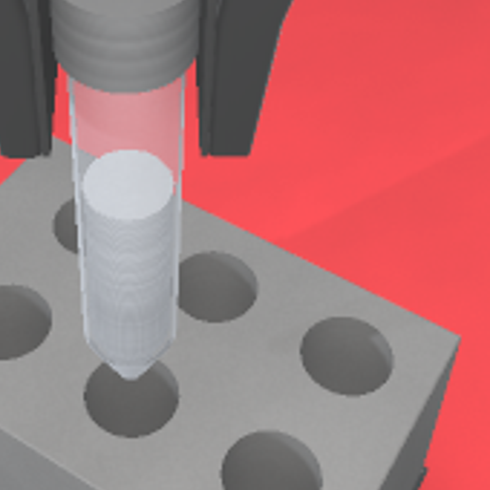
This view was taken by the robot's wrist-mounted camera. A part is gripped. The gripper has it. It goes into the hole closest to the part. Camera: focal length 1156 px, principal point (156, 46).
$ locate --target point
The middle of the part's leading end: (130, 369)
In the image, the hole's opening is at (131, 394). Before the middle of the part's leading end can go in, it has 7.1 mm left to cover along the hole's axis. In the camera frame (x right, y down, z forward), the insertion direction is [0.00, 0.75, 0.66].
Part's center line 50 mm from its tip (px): (127, 152)
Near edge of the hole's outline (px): (132, 437)
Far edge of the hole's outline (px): (130, 353)
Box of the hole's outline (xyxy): [84, 353, 179, 437]
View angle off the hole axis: 32 degrees
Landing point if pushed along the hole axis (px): (131, 395)
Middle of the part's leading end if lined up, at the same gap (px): (131, 368)

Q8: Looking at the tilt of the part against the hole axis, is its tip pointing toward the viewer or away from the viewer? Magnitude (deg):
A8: Away, 3 degrees

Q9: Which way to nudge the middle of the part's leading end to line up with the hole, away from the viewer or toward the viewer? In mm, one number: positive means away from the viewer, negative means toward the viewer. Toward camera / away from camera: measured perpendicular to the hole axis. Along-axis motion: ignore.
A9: +0.2
